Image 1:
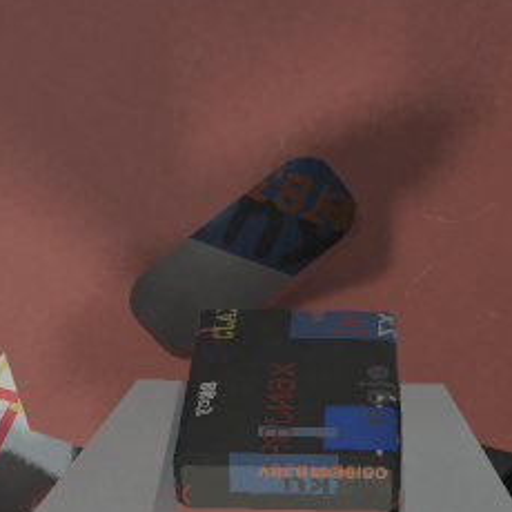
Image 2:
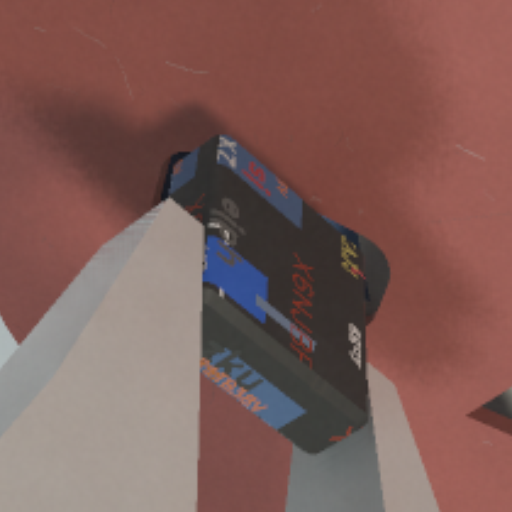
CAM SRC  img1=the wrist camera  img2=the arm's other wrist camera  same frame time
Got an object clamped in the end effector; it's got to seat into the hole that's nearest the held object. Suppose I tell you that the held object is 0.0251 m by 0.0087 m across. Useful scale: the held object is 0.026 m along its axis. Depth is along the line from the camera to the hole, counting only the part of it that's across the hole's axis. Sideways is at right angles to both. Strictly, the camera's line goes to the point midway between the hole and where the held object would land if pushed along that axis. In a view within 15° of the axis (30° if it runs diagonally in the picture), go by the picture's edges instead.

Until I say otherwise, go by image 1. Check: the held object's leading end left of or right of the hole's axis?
right

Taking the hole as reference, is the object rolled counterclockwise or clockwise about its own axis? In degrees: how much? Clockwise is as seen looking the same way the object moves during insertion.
33.0° clockwise

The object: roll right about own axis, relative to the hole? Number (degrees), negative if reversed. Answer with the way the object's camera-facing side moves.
33.0

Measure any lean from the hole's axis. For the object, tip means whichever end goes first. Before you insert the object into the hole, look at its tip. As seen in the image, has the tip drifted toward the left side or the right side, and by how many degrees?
The right side, 21.3 degrees

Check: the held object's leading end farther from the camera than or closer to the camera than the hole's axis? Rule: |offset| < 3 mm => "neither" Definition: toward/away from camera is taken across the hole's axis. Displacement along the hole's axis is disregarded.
farther

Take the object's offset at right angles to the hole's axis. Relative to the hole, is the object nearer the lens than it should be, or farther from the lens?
Farther

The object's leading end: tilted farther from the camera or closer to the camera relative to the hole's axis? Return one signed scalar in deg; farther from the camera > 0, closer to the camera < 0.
-4.7

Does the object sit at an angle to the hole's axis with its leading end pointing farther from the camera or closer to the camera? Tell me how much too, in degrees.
4.7° closer

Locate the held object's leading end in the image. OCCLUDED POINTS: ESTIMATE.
(298, 331)

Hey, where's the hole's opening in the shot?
(247, 259)

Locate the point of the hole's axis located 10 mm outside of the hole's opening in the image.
(265, 292)

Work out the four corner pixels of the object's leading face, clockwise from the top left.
(207, 309), (388, 312), (387, 352), (210, 349)

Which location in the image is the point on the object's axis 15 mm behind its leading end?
(292, 415)

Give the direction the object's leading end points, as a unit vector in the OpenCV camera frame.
[0.02, -0.52, 0.85]

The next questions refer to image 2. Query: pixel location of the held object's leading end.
(270, 209)

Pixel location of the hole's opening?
(267, 241)

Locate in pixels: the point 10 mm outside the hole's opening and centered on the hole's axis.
(232, 288)

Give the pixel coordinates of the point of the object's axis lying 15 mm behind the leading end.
(264, 302)

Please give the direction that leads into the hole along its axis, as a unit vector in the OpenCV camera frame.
[0.38, -0.41, 0.83]

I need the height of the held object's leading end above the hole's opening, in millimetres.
6

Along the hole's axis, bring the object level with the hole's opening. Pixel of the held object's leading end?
(290, 183)

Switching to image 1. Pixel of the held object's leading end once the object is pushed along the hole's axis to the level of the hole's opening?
(287, 311)
